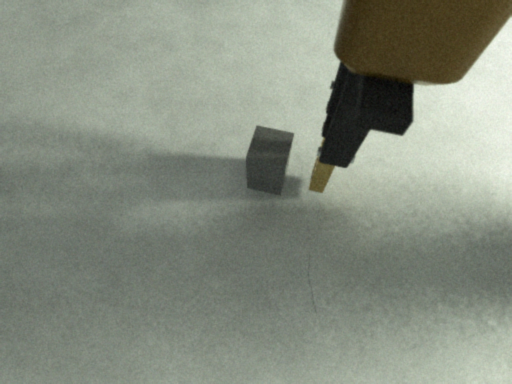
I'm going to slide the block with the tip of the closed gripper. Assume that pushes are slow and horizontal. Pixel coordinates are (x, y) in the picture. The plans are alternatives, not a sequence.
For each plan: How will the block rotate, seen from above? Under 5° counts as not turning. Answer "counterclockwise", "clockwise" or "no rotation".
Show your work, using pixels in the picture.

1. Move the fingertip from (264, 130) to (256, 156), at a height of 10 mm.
Center of mass: (269, 162)
Looking along the push, its line passes 11 mm right of the center of mass.
Pushing on the right turns it counterclockwise.
Answer: counterclockwise

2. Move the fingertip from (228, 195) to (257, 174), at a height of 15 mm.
Center of mass: (269, 162)
The line of the push goes through the center of mass.
The fingertip meets that side 36° from head-on, so it slides along it, and the force ends up left of the center of mass.
That turns it clockwise.
Answer: clockwise

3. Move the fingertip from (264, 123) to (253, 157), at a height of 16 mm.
Center of mass: (269, 162)
Looking along the push, its line passes 12 mm right of the center of mass.
Pushing on the right turns it counterclockwise.
Answer: counterclockwise
